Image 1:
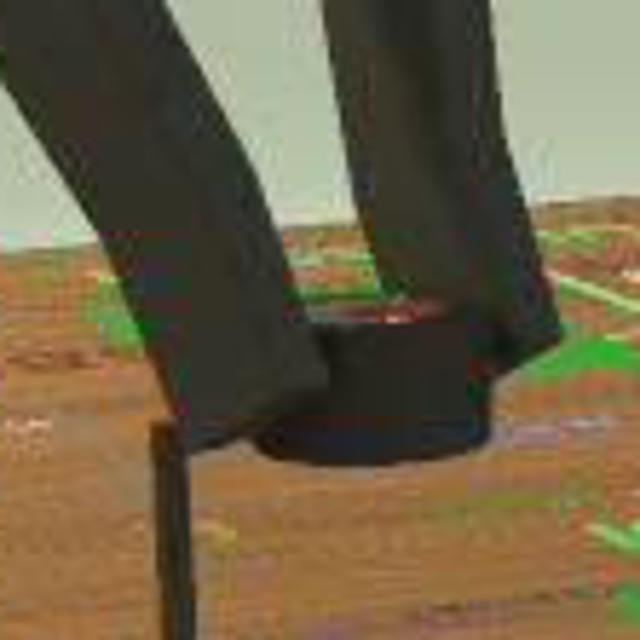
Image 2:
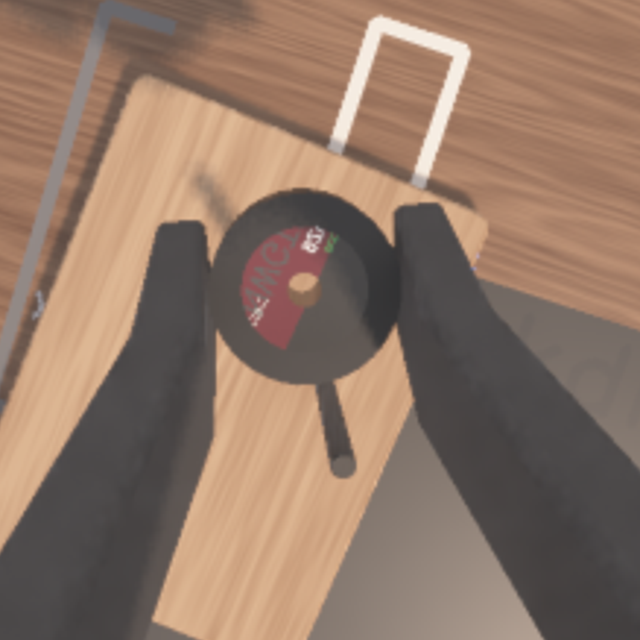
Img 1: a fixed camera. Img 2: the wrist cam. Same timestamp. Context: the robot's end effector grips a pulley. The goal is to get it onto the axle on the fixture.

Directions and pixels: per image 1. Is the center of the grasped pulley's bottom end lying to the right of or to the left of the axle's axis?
right
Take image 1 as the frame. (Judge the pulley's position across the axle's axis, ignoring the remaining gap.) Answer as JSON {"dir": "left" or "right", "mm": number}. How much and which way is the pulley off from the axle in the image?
{"dir": "right", "mm": 25}
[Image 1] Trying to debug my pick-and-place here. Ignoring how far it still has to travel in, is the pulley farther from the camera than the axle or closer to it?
Closer
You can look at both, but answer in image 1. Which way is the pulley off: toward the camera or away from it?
Toward the camera, 23 mm.
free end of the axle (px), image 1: [167, 420]
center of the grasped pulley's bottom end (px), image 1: [371, 444]
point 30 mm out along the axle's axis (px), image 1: [155, 176]
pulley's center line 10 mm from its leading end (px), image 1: [368, 361]
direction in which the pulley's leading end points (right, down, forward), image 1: [0.04, 0.94, 0.32]
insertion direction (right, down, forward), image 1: [0.04, 0.94, 0.33]
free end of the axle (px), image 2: [343, 466]
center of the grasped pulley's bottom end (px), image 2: [301, 276]
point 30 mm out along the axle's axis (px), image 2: [359, 535]
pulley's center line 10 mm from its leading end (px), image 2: [303, 284]
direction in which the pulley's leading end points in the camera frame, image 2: [0.03, -0.12, 0.99]
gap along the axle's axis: 0 mm
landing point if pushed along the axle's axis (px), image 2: [301, 275]
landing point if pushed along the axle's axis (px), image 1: [371, 446]
